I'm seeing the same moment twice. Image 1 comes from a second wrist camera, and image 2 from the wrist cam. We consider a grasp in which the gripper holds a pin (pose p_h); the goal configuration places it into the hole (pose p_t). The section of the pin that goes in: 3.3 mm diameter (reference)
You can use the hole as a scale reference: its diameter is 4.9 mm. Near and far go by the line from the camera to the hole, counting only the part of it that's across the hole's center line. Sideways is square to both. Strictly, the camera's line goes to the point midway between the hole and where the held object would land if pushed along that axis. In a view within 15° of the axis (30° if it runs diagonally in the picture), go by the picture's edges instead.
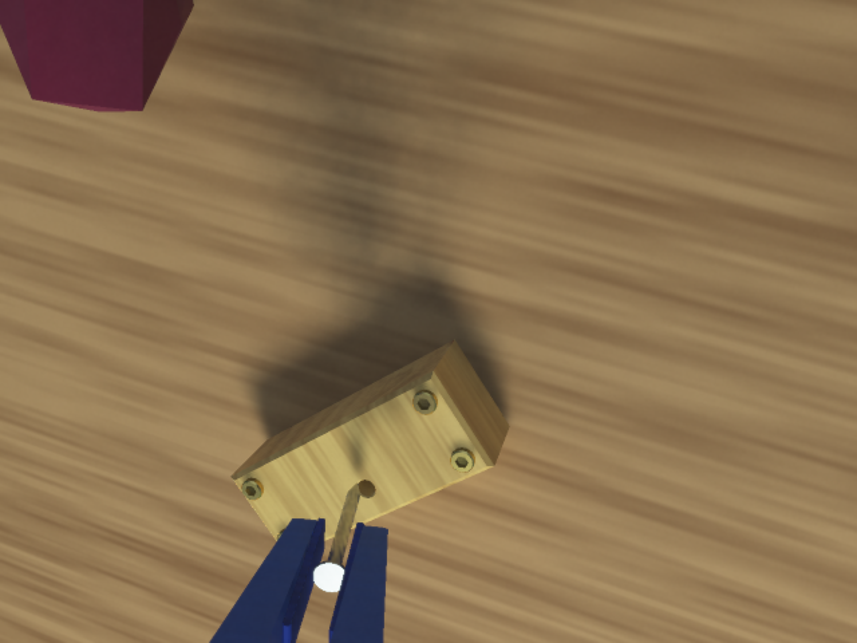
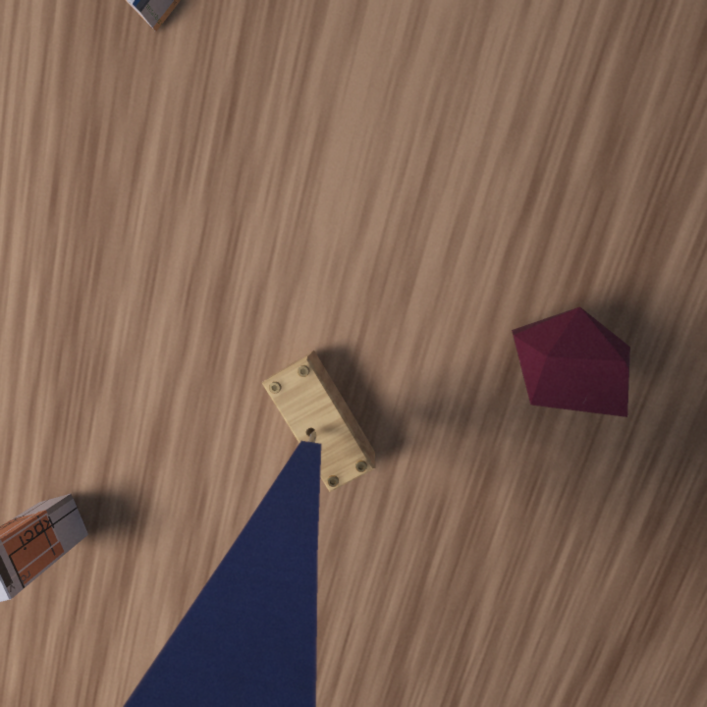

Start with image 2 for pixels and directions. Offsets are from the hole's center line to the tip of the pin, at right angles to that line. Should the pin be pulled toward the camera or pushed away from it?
pushed
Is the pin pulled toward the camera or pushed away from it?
pulled
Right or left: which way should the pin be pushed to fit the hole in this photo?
It should be pushed to the left.
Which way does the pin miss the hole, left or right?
right
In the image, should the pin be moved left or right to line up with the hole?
Left
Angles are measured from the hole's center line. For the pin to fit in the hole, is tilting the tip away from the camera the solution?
Yes
